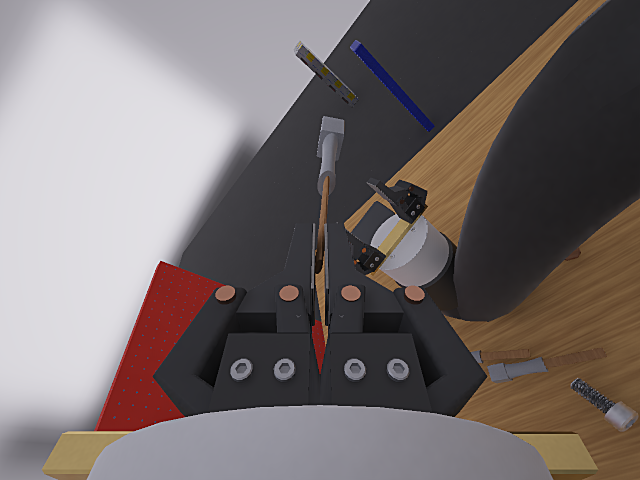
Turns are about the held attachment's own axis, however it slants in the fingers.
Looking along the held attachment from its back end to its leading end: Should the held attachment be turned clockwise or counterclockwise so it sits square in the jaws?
Counterclockwise
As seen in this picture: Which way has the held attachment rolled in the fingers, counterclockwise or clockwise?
Clockwise
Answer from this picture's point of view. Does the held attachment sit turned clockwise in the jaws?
Yes
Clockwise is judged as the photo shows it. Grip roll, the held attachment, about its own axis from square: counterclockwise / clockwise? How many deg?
9° clockwise
